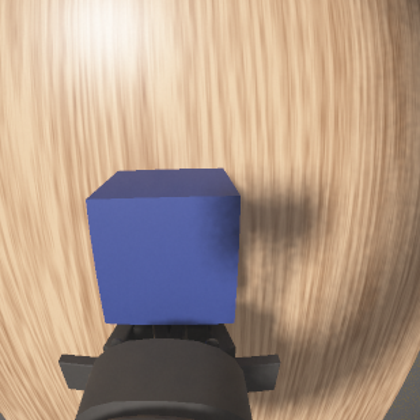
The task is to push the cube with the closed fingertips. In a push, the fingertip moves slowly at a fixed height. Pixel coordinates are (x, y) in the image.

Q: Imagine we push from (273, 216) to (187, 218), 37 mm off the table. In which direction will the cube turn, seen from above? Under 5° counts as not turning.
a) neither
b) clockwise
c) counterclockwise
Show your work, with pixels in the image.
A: In the image, it goes mostly left.
The center of mass is at (169, 239). Projected to the push's height, it's at (167, 249).
The push's line passes above the center of mass.
Pushing left, above the center of mass, turns it counterclockwise.
Answer: c
